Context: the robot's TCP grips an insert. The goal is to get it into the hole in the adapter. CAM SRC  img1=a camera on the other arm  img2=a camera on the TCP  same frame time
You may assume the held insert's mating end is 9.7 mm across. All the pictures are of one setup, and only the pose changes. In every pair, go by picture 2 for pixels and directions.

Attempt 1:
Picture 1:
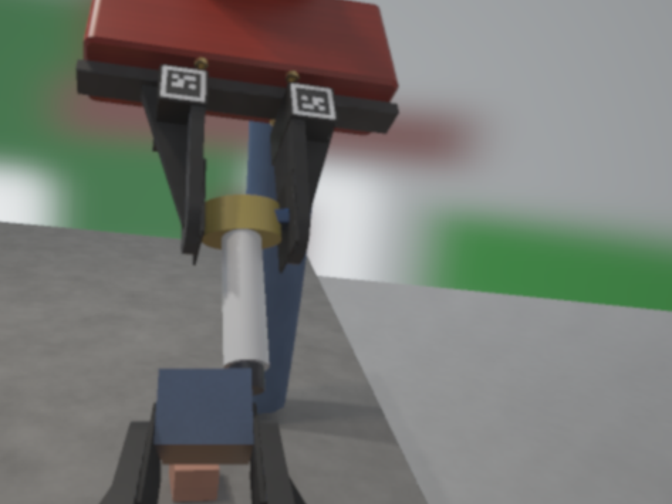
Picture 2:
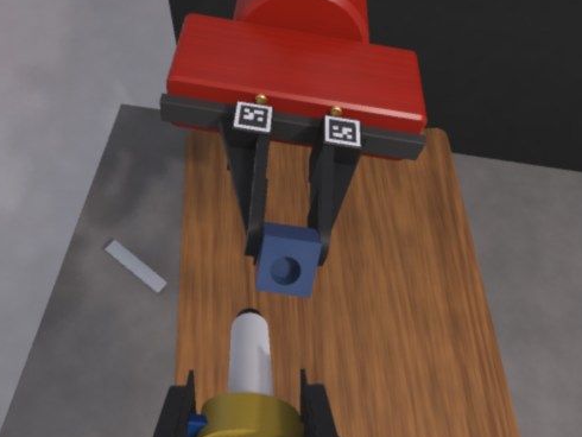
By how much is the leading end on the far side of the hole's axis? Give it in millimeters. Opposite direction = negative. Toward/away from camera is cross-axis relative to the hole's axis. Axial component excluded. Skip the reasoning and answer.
+16
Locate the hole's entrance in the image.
(285, 271)

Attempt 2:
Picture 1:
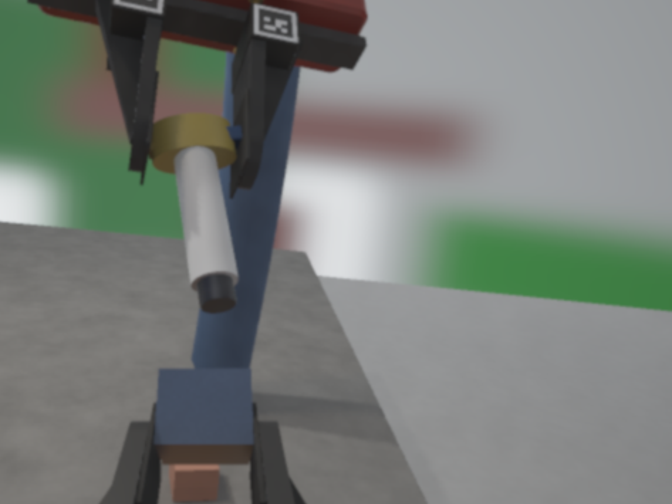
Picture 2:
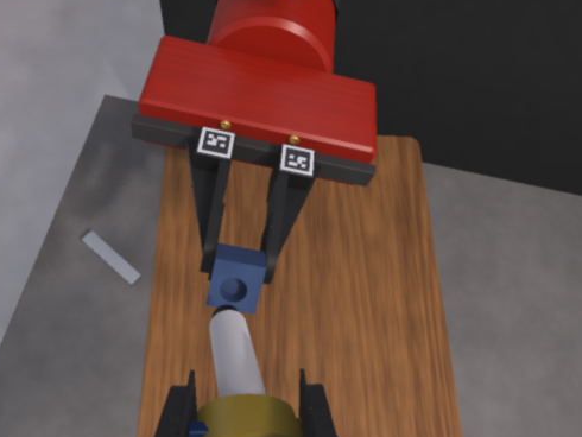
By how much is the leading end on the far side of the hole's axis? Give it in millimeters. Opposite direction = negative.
-1
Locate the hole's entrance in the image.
(233, 290)

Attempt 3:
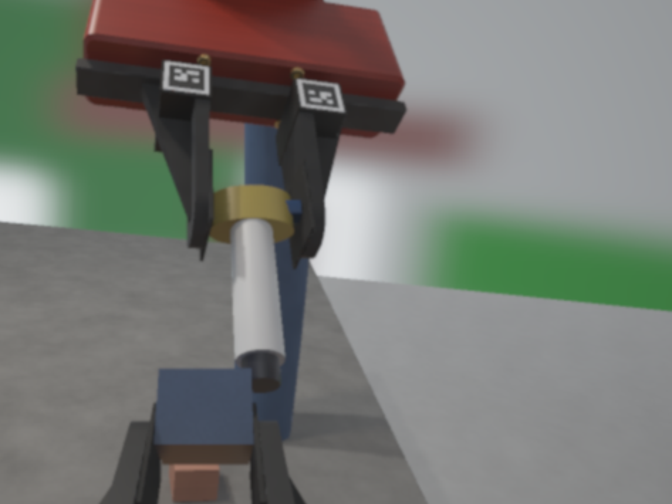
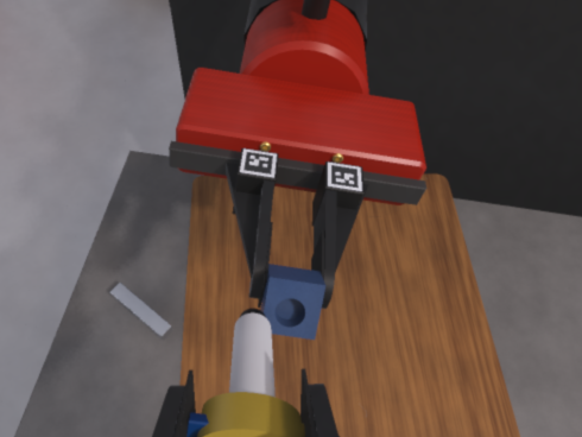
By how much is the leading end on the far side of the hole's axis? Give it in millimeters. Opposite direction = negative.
+1
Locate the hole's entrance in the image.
(290, 312)

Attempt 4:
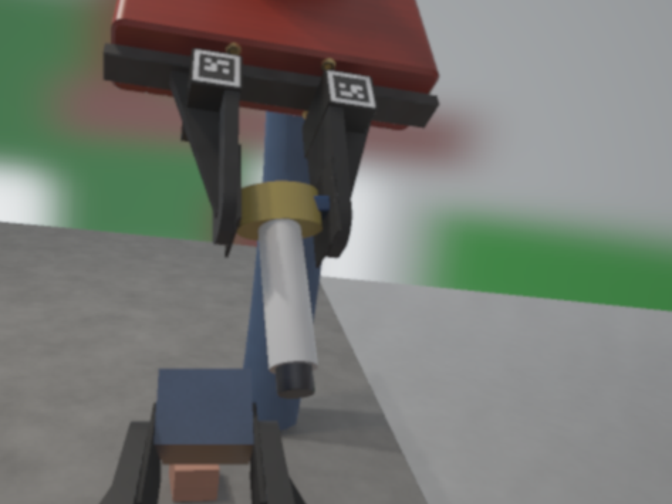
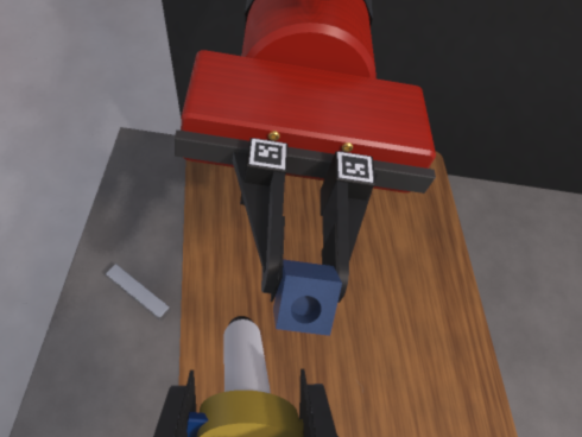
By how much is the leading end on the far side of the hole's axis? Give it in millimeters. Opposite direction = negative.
+3
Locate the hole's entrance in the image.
(306, 309)

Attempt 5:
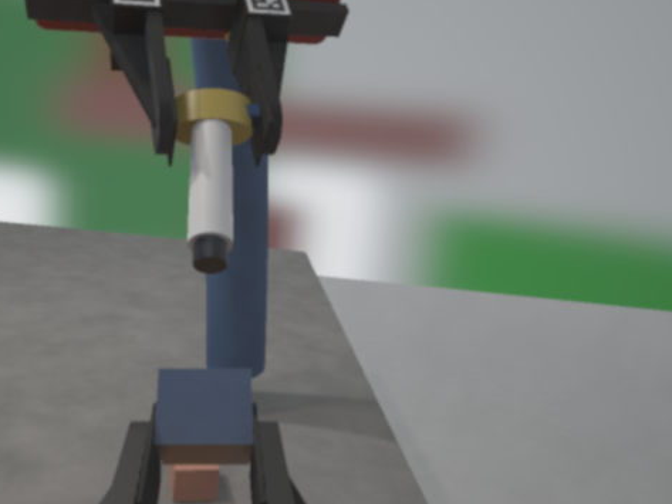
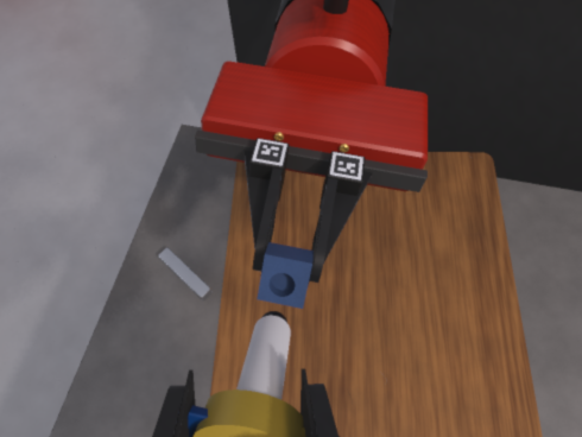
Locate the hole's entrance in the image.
(282, 284)

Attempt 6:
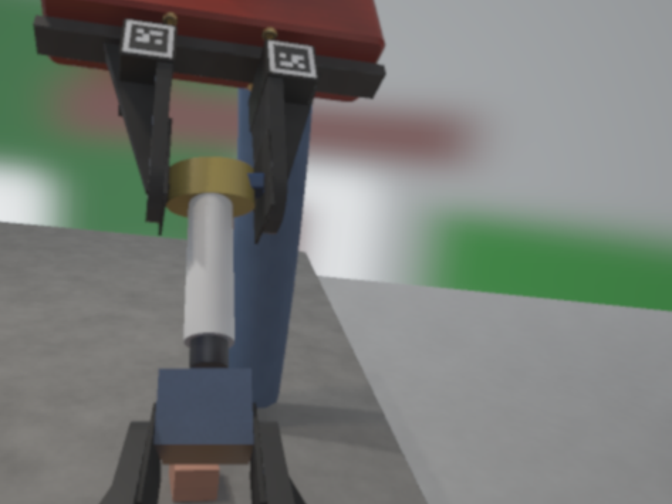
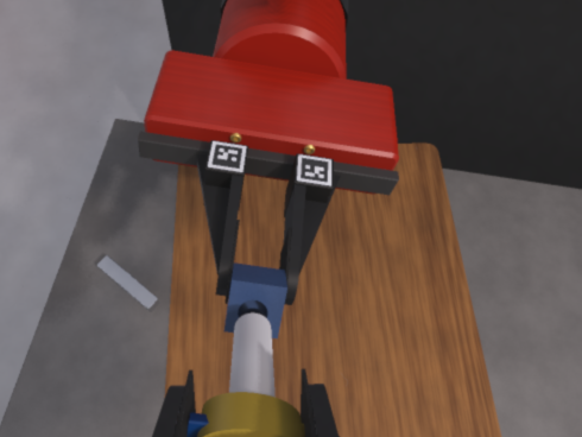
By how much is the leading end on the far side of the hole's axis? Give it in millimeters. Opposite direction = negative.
0
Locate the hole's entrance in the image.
(252, 313)
